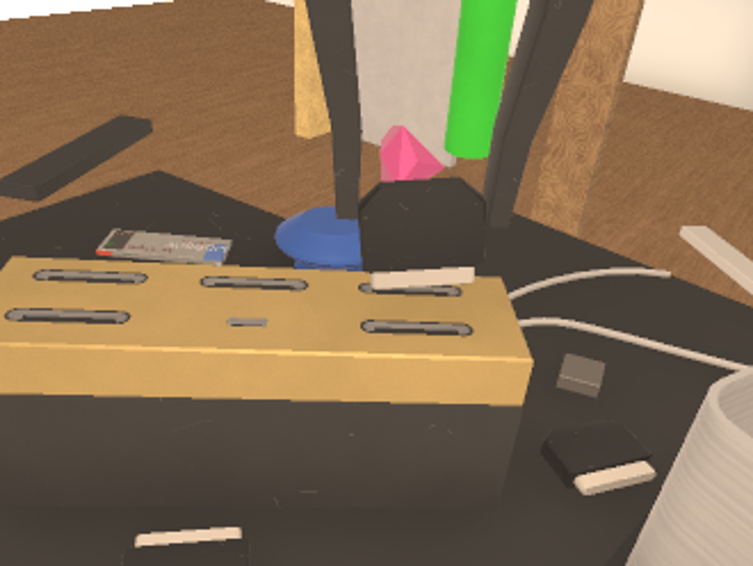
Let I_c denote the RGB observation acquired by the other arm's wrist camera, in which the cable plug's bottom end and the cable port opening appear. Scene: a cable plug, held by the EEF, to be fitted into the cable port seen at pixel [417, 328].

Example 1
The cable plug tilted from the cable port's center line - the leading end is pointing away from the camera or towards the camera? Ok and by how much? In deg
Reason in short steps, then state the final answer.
If it were straight, the cable plug would be seen about 62° from end-on
It's seen about 64° from end-on
Its top leans 64 - 62 = 2° away from the camera, so its leading end points towards the camera
Answer: Towards, 2°

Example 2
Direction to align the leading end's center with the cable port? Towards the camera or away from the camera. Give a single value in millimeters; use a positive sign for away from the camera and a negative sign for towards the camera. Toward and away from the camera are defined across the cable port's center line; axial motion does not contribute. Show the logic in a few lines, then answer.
Leading end at (422, 283), cable port at (417, 328)
Gap along the axis ≈ 8.8 mm
Pushed straight in, it lands at (419, 306)
Its miss has a component of 21.7 px away from the camera
Scale that way ≈ 1.59 px/mm
Offset = 21.7 / 1.59 = 13.6 mm
Answer: -13.6

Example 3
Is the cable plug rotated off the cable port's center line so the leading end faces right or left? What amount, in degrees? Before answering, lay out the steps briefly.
Leading end at (422, 283)
30 mm back along its center line: (421, 192)
If it were straight, that would be at (433, 194)
The difference has a component of 12.6 px left
At about 3.31 px/mm, that's 12.6 / 3.31 = 3.8 mm
Its top leans asin(3.8 / 30) = 7° that way, so its leading end points right
Answer: Right, 7°

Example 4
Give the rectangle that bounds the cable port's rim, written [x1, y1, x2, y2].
[363, 321, 470, 334]

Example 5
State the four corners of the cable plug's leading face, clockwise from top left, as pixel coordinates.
(371, 283), (471, 276), (474, 283), (372, 290)

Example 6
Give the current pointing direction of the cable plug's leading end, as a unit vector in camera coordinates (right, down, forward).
[0.04, 0.80, 0.59]
